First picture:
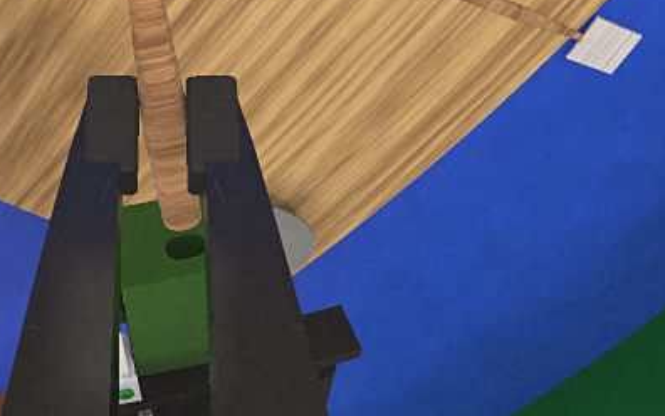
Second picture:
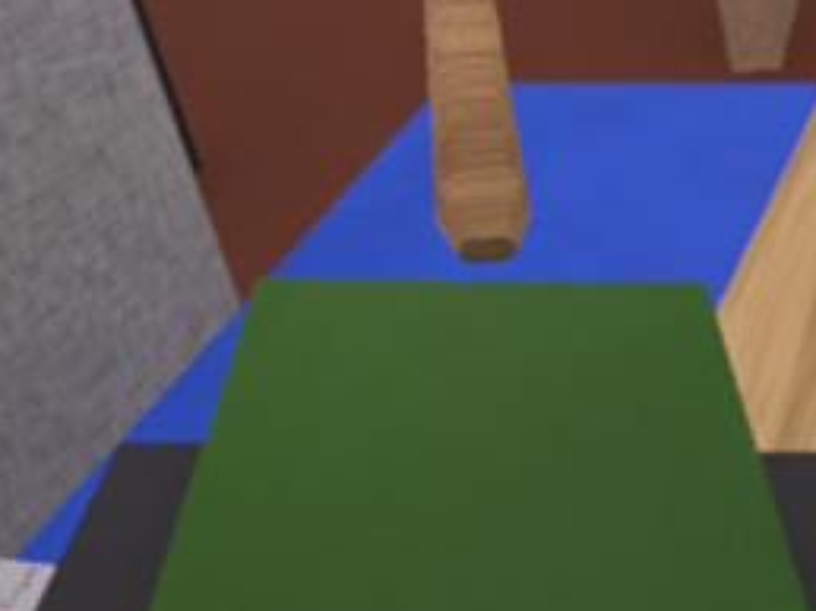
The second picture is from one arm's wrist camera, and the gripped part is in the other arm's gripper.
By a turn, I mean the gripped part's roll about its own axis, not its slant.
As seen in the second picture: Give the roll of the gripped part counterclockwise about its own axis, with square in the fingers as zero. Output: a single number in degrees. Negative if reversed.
-12

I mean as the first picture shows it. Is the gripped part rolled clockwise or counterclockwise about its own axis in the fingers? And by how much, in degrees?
counterclockwise, 12 degrees

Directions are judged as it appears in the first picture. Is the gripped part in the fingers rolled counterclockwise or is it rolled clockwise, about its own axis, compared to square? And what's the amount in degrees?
counterclockwise, 12 degrees

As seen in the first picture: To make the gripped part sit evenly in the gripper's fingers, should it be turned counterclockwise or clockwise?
clockwise
